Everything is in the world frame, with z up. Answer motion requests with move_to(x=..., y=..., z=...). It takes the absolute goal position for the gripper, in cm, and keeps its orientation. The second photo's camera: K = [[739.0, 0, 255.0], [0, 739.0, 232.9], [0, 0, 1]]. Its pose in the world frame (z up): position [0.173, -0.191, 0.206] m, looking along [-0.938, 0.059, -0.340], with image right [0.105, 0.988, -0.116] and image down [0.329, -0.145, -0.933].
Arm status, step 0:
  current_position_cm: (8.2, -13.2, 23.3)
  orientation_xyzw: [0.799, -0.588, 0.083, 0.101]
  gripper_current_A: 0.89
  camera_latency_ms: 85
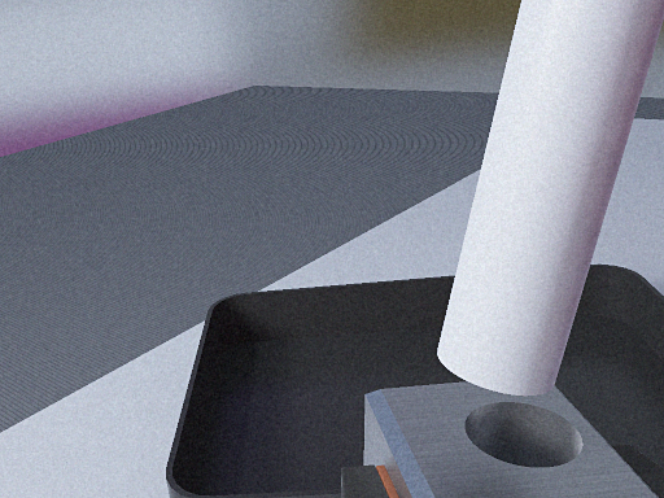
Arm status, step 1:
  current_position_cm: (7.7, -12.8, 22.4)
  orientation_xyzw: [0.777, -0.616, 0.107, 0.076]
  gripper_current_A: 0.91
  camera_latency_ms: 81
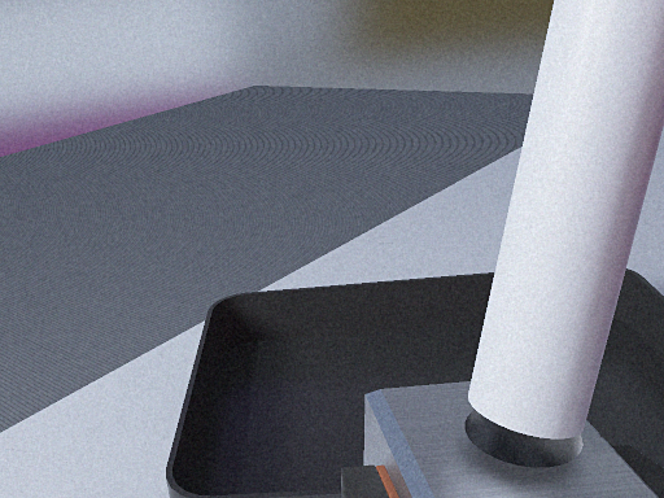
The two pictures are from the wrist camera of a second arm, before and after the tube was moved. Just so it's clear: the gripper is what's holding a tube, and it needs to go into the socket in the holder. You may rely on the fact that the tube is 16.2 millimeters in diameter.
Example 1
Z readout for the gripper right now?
22.4
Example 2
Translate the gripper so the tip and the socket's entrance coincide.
move_to(x=7.7, y=-12.8, z=22.0)
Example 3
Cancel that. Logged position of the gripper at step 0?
(8.2, -13.2, 23.3)
